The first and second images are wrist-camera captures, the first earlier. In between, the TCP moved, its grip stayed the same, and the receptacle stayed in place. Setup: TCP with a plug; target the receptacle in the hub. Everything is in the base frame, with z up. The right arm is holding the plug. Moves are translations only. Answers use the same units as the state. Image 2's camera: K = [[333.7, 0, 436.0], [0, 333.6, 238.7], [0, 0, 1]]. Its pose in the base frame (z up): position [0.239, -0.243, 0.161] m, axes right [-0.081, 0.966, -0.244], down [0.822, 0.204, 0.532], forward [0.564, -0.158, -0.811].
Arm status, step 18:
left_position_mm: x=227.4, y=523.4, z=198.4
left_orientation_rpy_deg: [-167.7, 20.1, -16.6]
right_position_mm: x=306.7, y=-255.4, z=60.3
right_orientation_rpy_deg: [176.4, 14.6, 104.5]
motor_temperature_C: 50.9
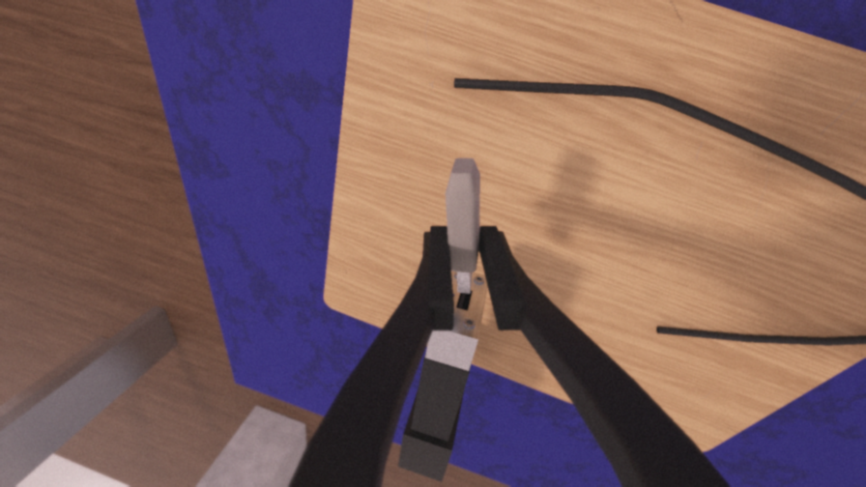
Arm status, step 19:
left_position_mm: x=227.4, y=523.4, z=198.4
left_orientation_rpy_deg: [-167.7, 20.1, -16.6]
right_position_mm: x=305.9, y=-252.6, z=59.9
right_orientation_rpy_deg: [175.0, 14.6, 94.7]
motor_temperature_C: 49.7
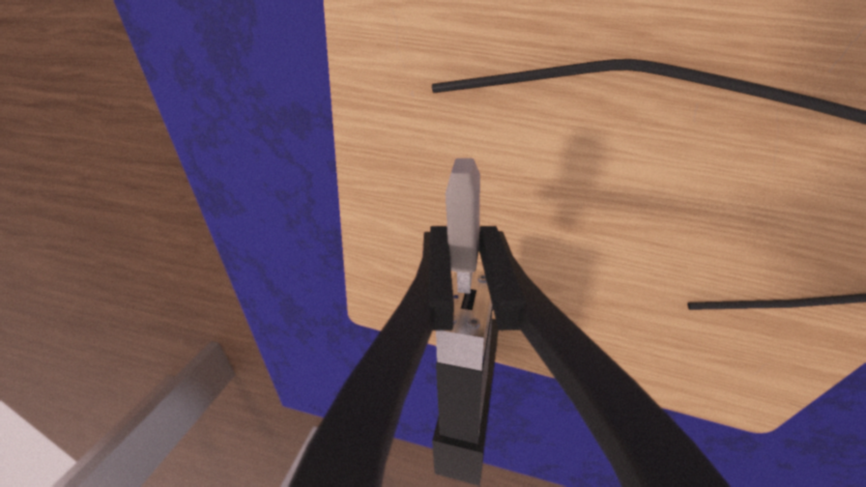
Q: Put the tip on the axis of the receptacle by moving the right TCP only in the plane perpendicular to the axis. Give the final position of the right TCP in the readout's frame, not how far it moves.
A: x=305.8, y=-251.4, z=57.9
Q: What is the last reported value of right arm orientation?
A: [175.0, 14.6, 94.7]
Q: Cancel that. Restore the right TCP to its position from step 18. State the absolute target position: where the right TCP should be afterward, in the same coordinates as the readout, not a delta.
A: x=306.7, y=-255.4, z=60.3
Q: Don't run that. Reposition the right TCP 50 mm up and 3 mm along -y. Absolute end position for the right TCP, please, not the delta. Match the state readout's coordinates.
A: x=305.9, y=-255.6, z=109.9
